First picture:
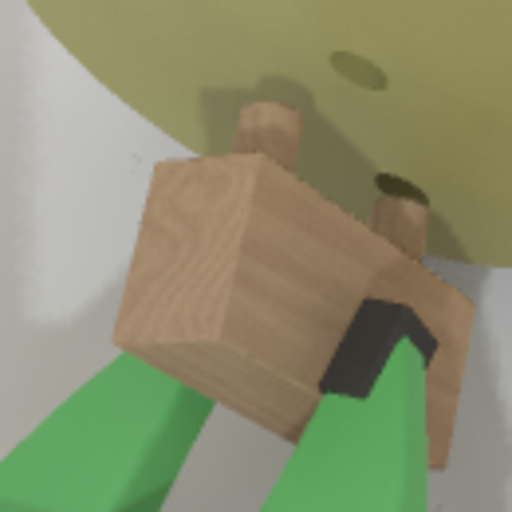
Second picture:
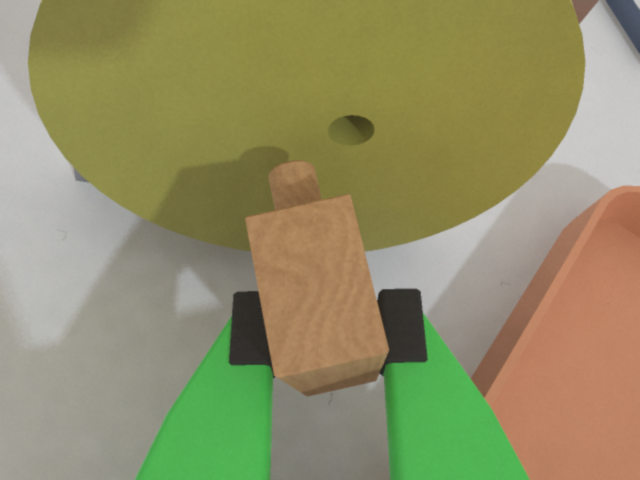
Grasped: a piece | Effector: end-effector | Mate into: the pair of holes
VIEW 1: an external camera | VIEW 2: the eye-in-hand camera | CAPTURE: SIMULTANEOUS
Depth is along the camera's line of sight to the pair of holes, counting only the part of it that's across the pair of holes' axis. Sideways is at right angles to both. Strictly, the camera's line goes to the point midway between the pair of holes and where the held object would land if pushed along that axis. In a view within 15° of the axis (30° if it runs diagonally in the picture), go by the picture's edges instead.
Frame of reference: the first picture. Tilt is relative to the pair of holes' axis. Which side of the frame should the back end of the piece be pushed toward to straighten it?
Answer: Left

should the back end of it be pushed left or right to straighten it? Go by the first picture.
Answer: left

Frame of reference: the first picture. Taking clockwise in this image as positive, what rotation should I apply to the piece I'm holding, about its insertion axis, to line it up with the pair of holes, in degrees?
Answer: +20°

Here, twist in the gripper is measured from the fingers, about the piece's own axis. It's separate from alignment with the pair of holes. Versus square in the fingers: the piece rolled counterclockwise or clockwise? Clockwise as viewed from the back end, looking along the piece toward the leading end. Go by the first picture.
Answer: Counterclockwise

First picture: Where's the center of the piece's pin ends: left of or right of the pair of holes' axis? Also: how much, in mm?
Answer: Left, 3 mm

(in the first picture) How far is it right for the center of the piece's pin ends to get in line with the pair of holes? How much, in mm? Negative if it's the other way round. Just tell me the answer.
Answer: 3

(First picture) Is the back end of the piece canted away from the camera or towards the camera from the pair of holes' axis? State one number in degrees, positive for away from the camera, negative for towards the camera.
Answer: 1

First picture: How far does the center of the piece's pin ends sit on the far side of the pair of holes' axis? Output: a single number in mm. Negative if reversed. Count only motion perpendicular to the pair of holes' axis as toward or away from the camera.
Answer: 5

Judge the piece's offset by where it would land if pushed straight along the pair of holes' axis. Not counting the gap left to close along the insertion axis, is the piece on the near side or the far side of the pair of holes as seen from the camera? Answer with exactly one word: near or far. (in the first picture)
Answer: far
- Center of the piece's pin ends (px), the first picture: (340, 160)
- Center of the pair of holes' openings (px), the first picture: (381, 133)
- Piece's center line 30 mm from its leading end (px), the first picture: (298, 358)
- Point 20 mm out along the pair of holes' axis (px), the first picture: (317, 249)
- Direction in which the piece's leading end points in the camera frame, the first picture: [0.11, -0.90, 0.43]
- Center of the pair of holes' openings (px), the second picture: (326, 179)
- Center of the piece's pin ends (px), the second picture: (299, 202)
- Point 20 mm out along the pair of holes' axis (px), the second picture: (328, 263)
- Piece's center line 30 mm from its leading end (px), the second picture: (329, 340)
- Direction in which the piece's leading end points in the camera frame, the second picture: [-0.21, -0.93, 0.31]
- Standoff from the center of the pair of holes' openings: 4 mm
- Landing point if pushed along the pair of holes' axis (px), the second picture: (299, 185)
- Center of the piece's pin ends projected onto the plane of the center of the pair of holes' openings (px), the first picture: (353, 136)
